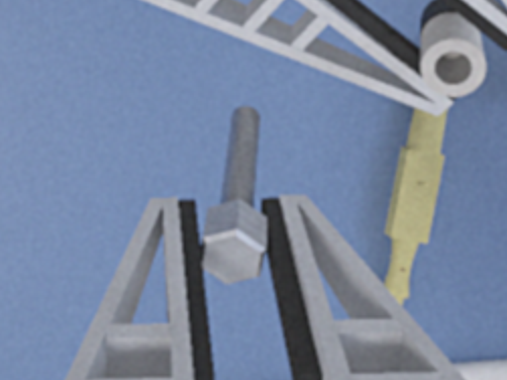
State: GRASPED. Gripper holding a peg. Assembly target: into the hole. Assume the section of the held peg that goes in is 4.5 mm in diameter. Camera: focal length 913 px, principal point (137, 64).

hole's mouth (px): (453, 68)
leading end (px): (245, 118)
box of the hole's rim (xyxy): [434, 51, 472, 84]
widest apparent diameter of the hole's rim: 38 px
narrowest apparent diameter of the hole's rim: 33 px
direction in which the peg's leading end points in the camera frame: [0.16, -0.47, 0.87]
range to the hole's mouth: 14.2 cm
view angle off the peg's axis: 32°
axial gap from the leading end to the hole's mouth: 7 mm
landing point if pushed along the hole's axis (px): (253, 100)
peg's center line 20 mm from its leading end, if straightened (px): (220, 180)
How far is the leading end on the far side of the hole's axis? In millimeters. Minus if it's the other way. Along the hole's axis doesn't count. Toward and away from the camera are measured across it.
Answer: 11
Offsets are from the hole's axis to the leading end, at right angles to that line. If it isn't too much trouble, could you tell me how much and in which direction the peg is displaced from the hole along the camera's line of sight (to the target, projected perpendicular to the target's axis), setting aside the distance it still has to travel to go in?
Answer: 11 mm away from the camera
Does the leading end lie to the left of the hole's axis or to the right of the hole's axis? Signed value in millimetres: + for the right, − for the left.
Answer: -28
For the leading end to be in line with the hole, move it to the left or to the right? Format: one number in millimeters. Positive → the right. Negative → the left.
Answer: 28
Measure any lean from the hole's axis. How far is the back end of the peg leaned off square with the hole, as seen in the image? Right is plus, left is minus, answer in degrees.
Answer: 7°
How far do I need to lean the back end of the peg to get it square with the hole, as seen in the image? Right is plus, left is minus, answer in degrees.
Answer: -7°
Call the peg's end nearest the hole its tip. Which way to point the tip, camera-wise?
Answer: Away from the camera.
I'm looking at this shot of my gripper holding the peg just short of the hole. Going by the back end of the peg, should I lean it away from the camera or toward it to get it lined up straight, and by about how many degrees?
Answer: Toward the camera, 6°
